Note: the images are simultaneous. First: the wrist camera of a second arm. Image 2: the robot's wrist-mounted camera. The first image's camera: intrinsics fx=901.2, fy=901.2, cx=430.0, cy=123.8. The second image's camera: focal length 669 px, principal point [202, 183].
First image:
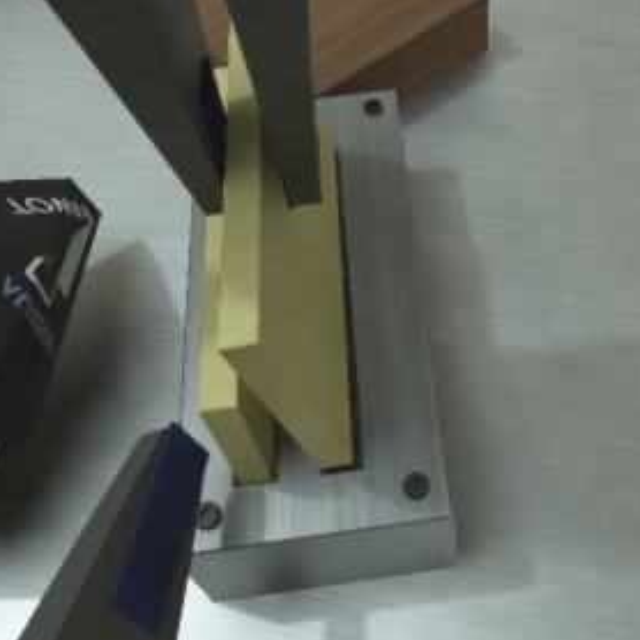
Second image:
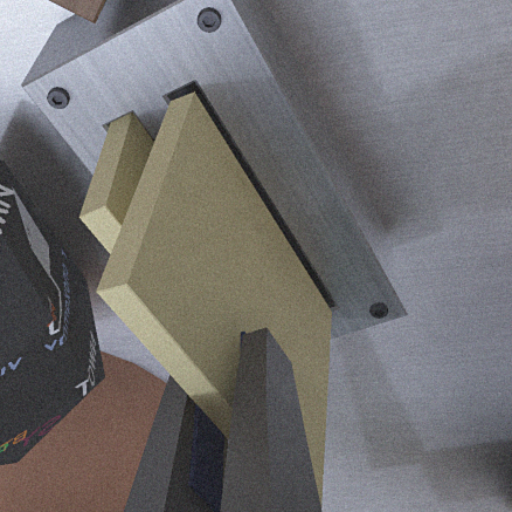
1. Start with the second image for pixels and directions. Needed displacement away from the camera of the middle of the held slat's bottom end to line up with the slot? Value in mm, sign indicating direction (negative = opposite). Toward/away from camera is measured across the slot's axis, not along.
-0.2
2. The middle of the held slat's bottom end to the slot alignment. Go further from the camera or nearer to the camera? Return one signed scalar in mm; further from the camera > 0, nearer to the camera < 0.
-0.2
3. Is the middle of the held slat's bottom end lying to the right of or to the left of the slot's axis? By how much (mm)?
left, 0.1 mm
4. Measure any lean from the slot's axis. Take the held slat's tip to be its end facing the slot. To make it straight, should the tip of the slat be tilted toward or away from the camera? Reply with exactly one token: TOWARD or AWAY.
AWAY
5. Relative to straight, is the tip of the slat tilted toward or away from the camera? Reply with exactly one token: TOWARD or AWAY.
TOWARD
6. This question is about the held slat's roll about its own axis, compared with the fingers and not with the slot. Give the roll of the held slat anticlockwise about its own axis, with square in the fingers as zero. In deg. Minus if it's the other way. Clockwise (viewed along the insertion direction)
0.1
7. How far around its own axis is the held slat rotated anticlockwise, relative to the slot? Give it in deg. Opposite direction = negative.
-0.9
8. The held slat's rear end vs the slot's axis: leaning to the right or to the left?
left
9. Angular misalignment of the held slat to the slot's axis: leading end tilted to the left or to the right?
right
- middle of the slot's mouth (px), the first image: [330, 289]
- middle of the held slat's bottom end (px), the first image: [328, 287]
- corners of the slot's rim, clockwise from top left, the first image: [306, 151], [336, 148], [360, 466], [322, 472]
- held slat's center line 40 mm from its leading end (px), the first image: [260, 166]
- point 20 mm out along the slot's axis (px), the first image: [316, 231]
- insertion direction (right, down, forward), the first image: [0.03, 0.64, 0.77]
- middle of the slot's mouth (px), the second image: [260, 213]
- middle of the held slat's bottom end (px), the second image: [260, 217]
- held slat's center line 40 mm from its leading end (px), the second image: [232, 377]
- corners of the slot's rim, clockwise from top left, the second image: [166, 97], [194, 83], [336, 308], [312, 316]
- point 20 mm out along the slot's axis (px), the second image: [261, 278]
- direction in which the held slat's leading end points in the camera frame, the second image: [0.18, -0.65, 0.74]
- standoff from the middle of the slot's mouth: 1.1 mm
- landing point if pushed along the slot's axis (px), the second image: [260, 214]
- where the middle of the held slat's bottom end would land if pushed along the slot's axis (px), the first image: [329, 290]
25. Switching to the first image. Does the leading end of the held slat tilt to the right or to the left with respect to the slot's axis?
right
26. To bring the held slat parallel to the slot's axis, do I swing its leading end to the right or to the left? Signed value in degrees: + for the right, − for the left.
-8.6
